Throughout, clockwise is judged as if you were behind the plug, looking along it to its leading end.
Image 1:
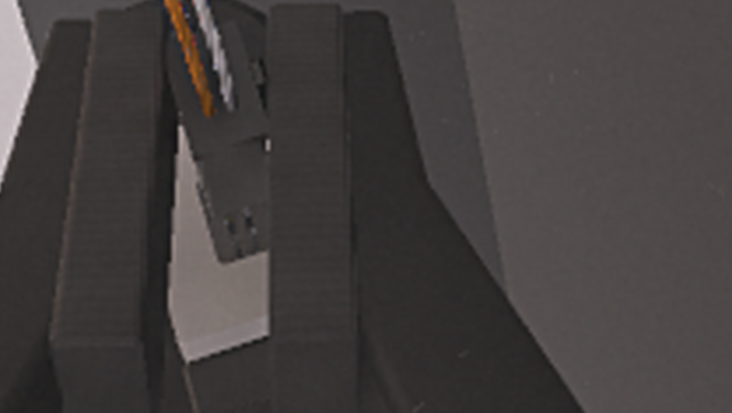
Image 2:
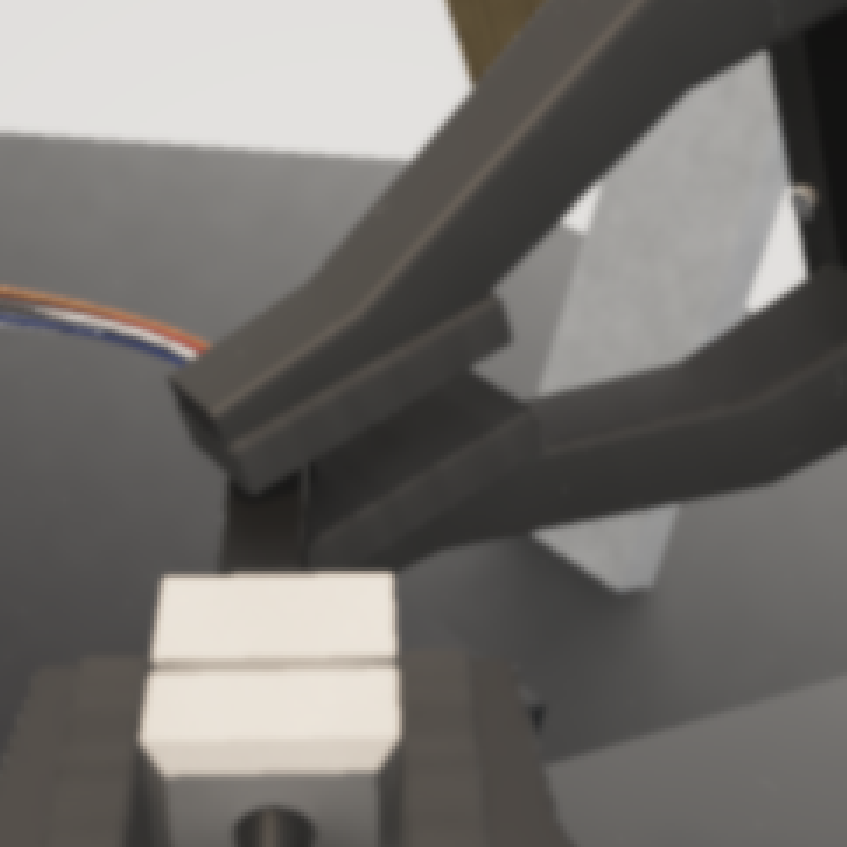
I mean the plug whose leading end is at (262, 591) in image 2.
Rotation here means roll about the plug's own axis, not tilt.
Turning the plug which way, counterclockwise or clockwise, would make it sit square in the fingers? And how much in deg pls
Clockwise, 16 degrees

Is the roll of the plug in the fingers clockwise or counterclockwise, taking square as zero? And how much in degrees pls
Counterclockwise, 16 degrees
